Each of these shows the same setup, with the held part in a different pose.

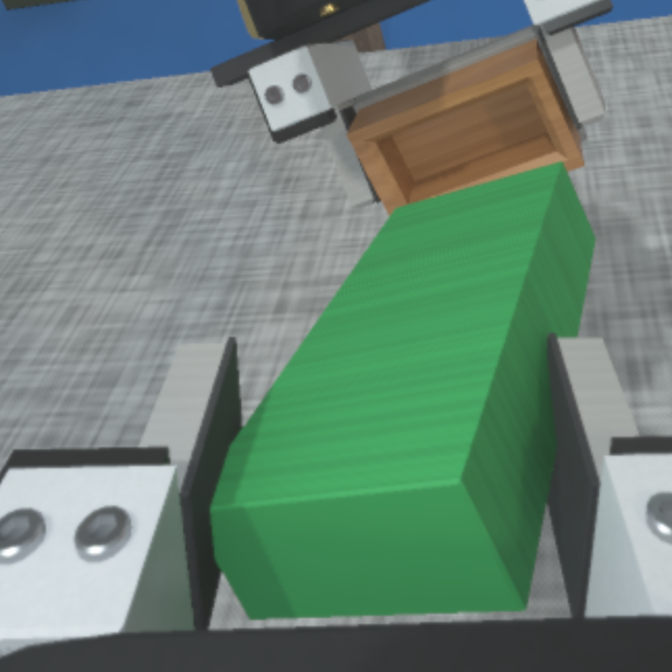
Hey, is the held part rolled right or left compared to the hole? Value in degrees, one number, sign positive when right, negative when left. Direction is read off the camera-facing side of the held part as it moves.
0
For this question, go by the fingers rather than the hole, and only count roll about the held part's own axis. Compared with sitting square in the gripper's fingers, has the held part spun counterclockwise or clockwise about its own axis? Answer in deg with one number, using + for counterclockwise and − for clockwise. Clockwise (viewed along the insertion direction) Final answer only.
26
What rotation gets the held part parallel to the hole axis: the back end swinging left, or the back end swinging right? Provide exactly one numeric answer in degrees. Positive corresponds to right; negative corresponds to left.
11
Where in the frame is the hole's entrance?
(464, 150)
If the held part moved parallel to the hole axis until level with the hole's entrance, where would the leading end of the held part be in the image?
(496, 164)
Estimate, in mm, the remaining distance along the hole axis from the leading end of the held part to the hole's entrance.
26.1 mm

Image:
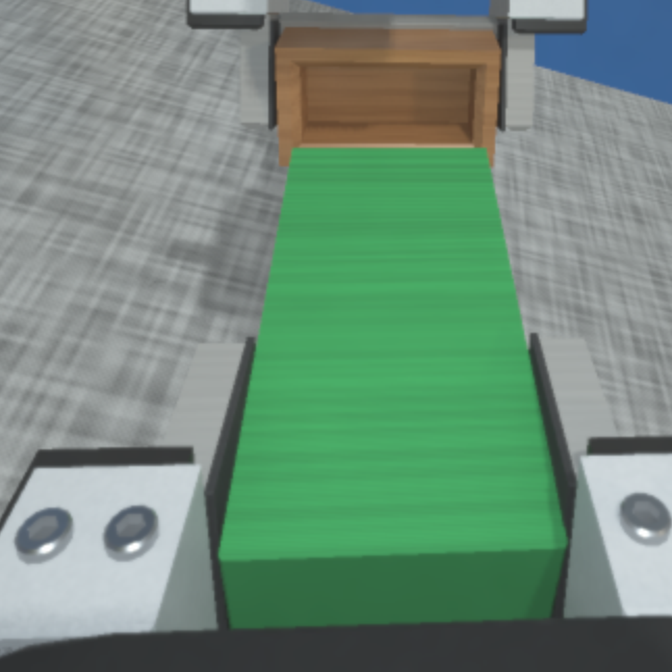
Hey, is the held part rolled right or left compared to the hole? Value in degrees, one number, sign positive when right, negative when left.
0
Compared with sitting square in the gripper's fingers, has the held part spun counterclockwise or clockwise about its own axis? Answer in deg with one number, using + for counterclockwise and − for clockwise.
-1
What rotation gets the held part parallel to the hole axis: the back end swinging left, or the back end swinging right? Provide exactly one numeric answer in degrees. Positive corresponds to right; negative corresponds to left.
-1
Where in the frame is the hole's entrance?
(388, 109)
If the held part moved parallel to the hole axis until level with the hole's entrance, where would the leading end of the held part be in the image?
(390, 140)
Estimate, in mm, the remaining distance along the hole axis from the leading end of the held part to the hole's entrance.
19.8 mm

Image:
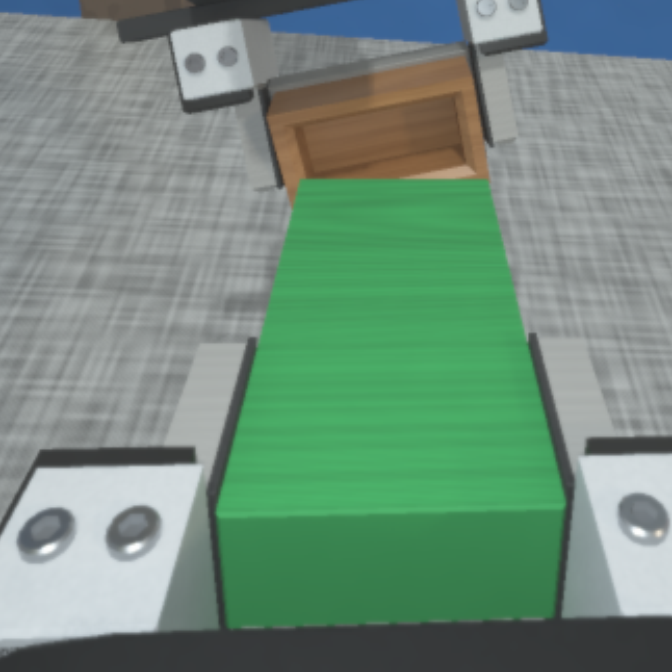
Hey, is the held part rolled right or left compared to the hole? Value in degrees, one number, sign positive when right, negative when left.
11
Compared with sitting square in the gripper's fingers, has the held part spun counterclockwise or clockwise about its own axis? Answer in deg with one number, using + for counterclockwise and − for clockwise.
0
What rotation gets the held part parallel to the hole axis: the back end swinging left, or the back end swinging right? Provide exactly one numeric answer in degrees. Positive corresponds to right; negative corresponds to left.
2
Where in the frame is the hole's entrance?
(381, 150)
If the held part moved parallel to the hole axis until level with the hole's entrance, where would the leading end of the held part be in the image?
(390, 156)
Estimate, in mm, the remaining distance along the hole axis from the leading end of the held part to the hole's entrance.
28.0 mm

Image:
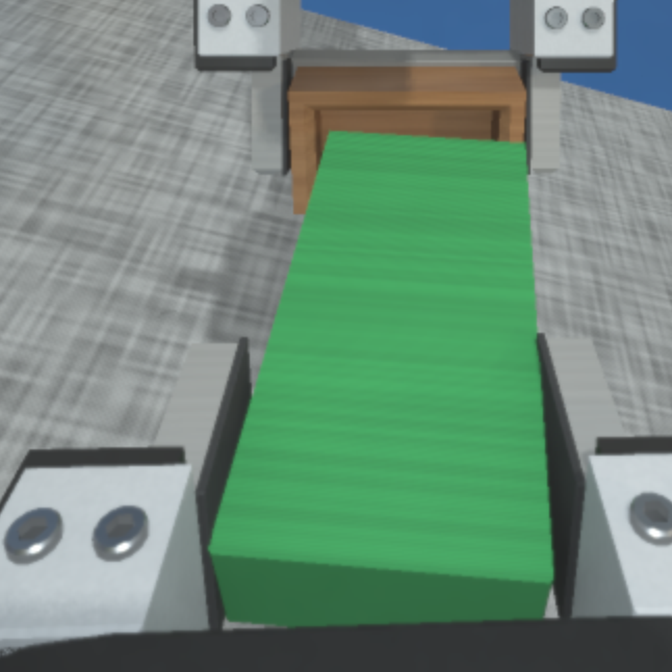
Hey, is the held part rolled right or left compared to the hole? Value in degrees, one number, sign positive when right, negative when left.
1
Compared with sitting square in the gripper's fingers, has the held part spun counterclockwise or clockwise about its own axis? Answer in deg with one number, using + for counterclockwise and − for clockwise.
0
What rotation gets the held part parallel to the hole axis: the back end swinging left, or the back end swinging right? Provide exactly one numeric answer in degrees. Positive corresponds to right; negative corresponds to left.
7
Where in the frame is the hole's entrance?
(407, 154)
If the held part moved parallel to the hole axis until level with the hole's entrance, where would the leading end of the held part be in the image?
(424, 148)
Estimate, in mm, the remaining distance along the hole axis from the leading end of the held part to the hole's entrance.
9.6 mm

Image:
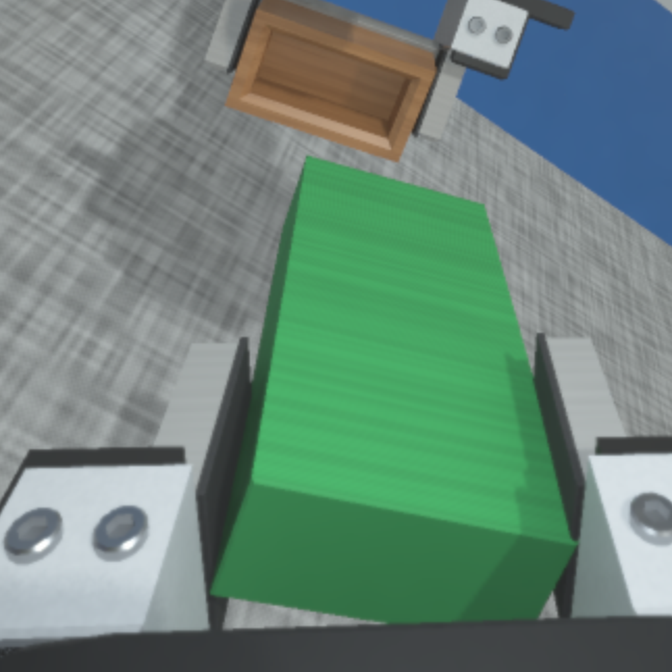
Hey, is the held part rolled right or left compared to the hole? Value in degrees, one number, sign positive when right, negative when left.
-2
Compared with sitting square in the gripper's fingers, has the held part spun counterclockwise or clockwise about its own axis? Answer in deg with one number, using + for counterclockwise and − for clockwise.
-18
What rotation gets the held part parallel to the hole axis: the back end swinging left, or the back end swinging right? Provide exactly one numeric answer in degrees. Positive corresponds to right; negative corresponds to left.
-2
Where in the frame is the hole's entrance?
(330, 89)
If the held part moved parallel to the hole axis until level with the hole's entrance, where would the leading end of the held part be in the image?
(387, 117)
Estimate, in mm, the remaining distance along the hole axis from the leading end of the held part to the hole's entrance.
50.9 mm

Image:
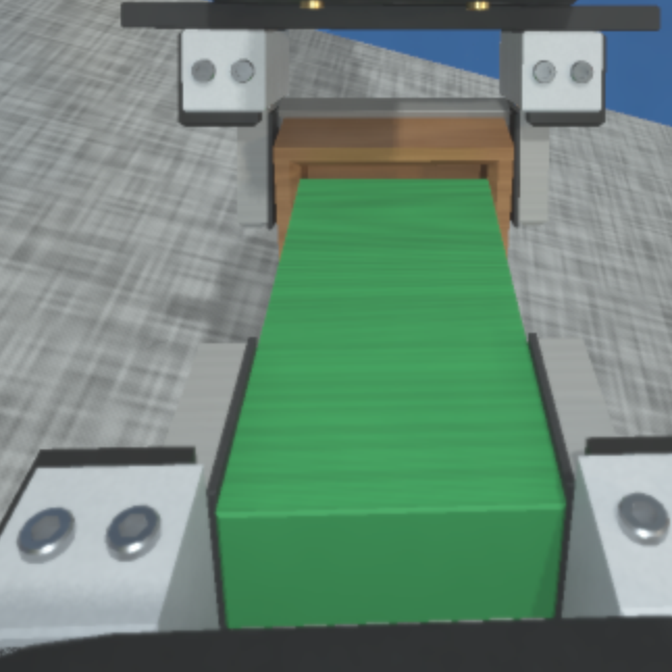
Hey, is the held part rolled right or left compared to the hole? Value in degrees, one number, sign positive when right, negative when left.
0
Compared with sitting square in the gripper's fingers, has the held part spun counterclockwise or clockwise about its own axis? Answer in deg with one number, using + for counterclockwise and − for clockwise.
0
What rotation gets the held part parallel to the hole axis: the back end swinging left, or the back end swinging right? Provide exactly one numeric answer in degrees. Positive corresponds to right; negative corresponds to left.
0
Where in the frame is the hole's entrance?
(394, 209)
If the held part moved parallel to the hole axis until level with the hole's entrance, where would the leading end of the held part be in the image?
(394, 209)
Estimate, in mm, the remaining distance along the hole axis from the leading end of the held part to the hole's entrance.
2.7 mm

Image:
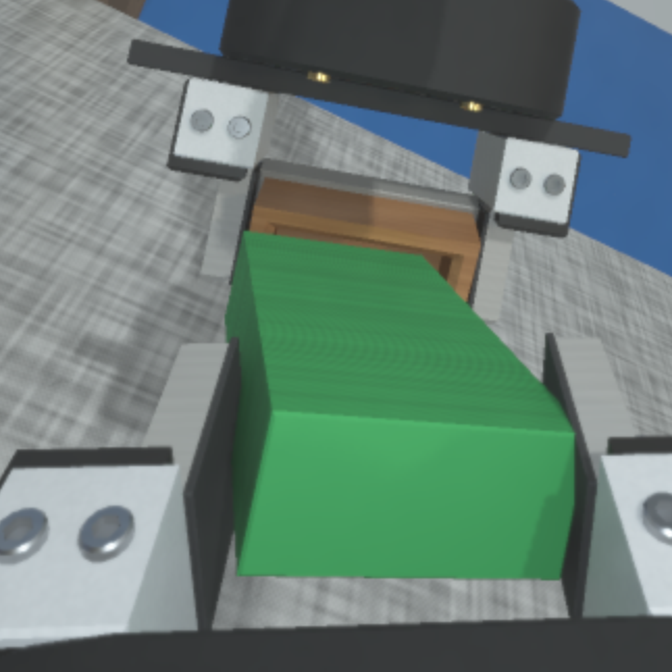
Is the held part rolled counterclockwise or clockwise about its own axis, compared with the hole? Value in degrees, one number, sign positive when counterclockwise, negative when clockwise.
-2
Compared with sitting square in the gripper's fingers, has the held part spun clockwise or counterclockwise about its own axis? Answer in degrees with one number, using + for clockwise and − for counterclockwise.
12
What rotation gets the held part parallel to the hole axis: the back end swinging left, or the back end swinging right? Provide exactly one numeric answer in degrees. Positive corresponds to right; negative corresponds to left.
-11
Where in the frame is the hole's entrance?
(356, 285)
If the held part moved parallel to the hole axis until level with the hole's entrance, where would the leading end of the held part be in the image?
(328, 269)
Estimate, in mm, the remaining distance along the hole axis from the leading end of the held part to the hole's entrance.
5.9 mm

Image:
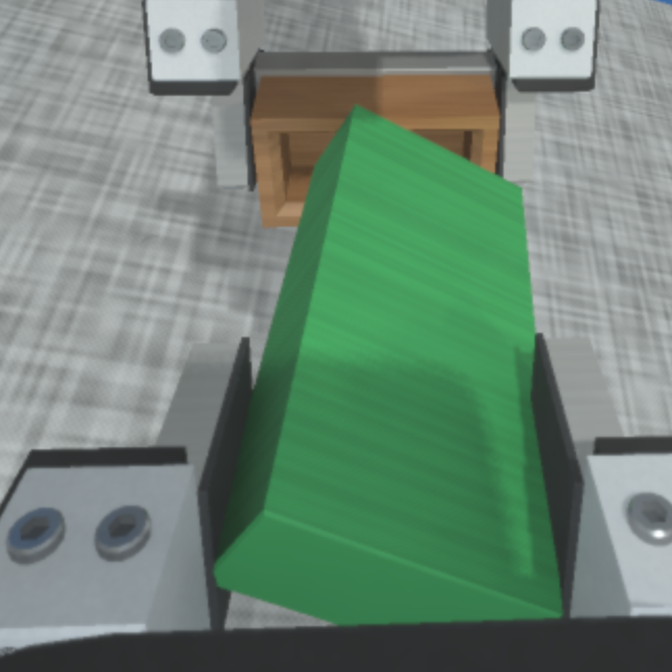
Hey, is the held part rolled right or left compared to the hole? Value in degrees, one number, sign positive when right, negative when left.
29
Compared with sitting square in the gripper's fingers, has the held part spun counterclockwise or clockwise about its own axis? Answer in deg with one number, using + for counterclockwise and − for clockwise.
-29
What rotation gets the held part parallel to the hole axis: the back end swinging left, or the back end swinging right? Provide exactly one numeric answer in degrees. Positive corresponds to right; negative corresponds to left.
6
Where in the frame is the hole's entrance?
(377, 173)
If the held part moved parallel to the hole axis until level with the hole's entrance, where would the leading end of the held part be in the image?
(417, 161)
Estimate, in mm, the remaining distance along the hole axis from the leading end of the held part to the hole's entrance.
4.2 mm
